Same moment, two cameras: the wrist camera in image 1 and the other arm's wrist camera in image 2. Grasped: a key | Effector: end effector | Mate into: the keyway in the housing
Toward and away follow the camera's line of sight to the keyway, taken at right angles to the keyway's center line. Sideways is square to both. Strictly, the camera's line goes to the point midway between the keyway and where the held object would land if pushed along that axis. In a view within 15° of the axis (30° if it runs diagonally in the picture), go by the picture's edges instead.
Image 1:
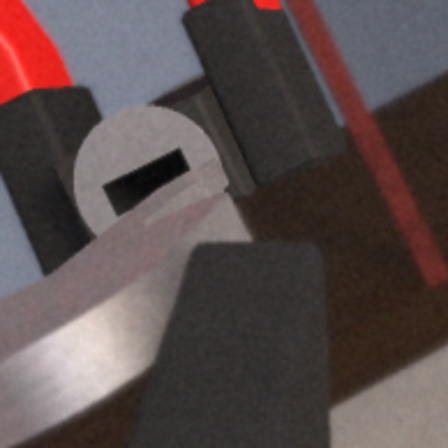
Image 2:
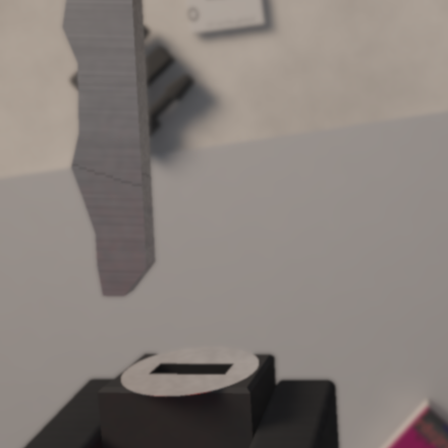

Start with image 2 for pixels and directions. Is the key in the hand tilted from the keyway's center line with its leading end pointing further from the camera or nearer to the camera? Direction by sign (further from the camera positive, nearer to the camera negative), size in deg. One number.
2
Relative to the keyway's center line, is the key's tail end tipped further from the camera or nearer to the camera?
Nearer
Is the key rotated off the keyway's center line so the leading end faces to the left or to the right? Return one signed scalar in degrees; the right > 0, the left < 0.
-1
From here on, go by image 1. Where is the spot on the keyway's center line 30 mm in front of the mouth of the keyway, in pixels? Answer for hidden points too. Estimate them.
(27, 286)
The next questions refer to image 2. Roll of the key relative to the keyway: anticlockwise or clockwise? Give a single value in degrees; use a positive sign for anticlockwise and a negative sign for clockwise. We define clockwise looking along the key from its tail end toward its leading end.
1
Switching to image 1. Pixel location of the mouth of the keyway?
(148, 182)
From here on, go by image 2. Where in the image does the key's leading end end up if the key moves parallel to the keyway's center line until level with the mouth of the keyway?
(124, 365)
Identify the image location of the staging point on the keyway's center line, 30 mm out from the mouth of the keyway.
(169, 51)
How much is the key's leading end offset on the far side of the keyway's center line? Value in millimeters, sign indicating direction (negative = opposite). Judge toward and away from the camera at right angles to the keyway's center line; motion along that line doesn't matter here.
3.9
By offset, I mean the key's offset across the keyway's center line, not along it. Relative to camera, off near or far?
Far
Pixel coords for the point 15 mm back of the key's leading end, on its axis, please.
(108, 138)
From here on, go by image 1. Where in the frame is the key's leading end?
(211, 175)
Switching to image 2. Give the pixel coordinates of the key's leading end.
(118, 293)
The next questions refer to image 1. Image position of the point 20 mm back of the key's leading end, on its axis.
(134, 242)
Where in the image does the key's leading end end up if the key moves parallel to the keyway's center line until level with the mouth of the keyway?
(230, 156)
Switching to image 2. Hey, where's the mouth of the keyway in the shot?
(192, 369)
